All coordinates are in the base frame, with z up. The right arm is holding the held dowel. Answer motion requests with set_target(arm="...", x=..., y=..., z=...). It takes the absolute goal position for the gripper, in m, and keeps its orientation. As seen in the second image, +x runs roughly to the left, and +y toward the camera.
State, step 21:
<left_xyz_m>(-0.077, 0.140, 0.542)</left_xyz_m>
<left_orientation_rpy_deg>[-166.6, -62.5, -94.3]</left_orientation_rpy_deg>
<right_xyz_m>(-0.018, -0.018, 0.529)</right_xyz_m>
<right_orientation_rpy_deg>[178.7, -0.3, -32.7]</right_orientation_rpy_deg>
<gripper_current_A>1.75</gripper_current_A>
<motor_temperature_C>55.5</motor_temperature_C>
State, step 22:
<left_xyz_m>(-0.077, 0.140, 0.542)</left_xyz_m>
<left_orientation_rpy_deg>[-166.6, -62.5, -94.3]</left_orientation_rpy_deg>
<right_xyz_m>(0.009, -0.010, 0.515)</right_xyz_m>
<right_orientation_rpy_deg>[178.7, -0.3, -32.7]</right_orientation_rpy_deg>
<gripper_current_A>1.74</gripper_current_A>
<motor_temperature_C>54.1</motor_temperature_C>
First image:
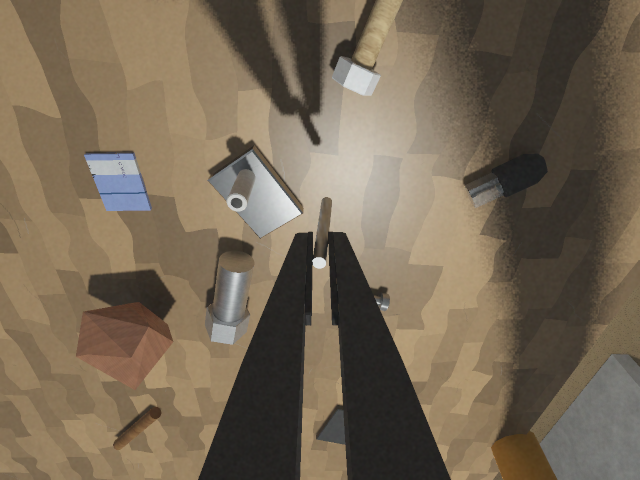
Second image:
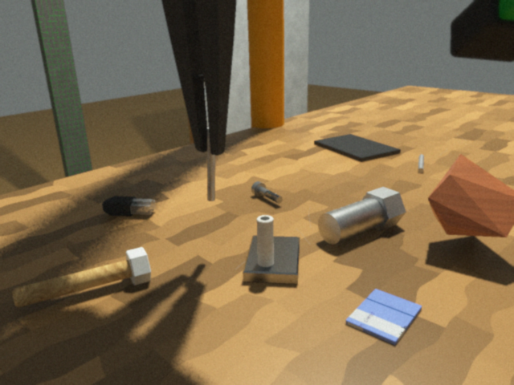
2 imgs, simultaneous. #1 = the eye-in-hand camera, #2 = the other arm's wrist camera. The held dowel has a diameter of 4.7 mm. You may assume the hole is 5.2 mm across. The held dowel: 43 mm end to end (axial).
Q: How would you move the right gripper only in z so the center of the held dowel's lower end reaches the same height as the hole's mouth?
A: set_target(arm="right", x=0.009, y=-0.010, z=0.514)
